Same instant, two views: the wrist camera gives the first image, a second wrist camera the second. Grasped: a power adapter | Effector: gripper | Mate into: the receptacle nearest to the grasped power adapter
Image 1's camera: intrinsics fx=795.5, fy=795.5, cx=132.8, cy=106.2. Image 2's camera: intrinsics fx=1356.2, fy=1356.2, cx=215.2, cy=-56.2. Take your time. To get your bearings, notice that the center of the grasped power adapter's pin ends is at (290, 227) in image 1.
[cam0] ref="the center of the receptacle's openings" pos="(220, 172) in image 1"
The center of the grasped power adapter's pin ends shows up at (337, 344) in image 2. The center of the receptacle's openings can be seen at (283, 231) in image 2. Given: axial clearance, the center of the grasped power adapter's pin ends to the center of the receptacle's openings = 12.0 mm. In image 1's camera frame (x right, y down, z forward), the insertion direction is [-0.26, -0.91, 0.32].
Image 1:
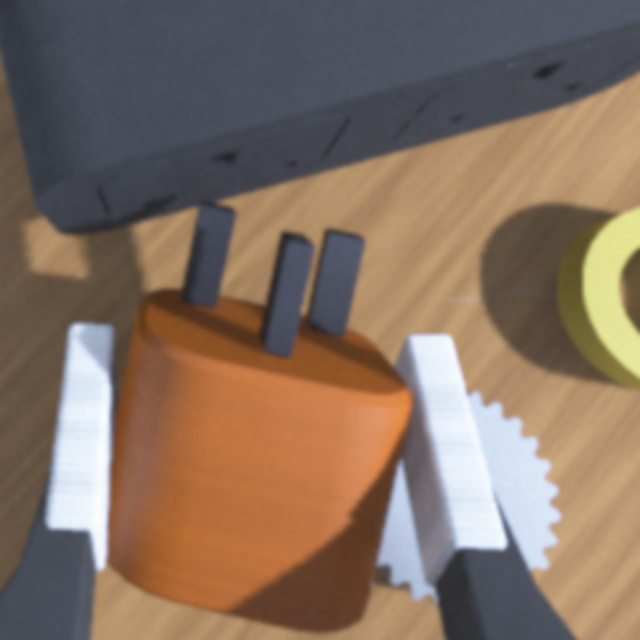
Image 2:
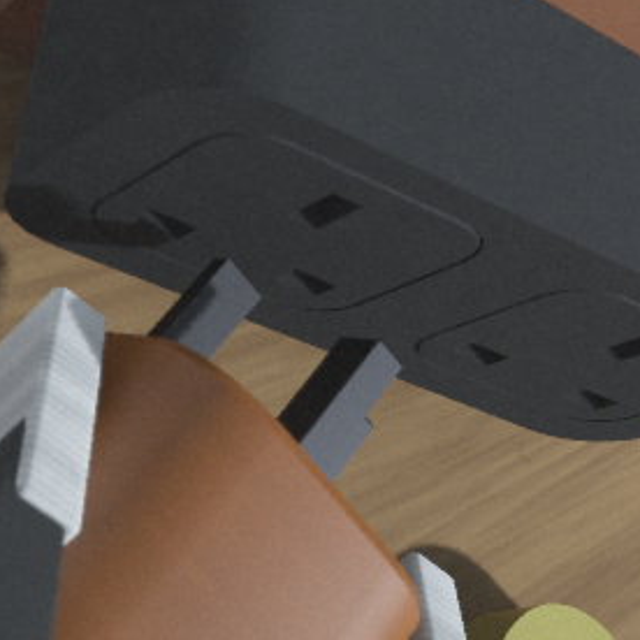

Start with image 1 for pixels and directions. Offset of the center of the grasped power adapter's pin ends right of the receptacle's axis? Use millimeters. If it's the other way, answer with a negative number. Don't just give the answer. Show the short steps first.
Leading end at (290, 227), receptacle at (220, 172)
Gap along the axis ≈ 12.0 mm
Pushed straight in, it lands at (267, 157)
Its miss has a component of 48.8 px right
Scale that way ≈ 6.12 px/mm
Offset = 48.8 / 6.12 = 8.0 mm
Answer: +8.0
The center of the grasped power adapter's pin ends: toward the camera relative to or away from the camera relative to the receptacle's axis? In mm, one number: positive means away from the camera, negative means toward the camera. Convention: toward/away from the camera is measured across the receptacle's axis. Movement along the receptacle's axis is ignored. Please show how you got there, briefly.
Image 1: leading end at (290, 227), receptacle at (220, 172)
Image 2: leading end at (337, 344), receptacle at (283, 231)
Let g be the gap along the axis, d the offset away from image 1's camera, and s the offset to the right in image 1
s ≈ 8.0 mm
In image 1 it looks 11.6 mm out along the axis: 0.98 g + 0.21 d - 0.01 s = 11.6
In image 2 it looks 7.2 mm across the axis (right is positive): -0.46 d + 0.89 s = 7.2
Solving: g = 12.0 mm, d = -0.2 mm
Answer: -0.2
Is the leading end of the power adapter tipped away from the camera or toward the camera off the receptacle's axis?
toward
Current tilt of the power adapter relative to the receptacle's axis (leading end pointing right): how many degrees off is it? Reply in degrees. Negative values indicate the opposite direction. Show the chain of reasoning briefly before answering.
Leading end at (290, 227)
50 mm back along its center line: (224, 531)
If it were straight, that would be at (405, 573)
The difference has a component of 165.3 px left
At about 6.69 px/mm, that's 165.3 / 6.69 = 24.7 mm
Its rear end leans asin(24.7 / 50) = 30° that way, so its leading end points right
Answer: +30
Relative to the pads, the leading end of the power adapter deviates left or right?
right
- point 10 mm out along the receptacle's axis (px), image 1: (238, 230)
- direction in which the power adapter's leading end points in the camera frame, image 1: [0.21, -0.98, -0.02]
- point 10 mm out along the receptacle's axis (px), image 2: (277, 311)
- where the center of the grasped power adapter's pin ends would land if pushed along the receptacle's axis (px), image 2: (342, 249)
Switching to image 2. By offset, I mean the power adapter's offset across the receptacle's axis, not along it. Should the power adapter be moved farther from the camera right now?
No
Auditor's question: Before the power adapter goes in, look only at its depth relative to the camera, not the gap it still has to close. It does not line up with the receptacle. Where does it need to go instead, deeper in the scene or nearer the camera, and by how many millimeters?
Nearer the camera, 3.6 mm
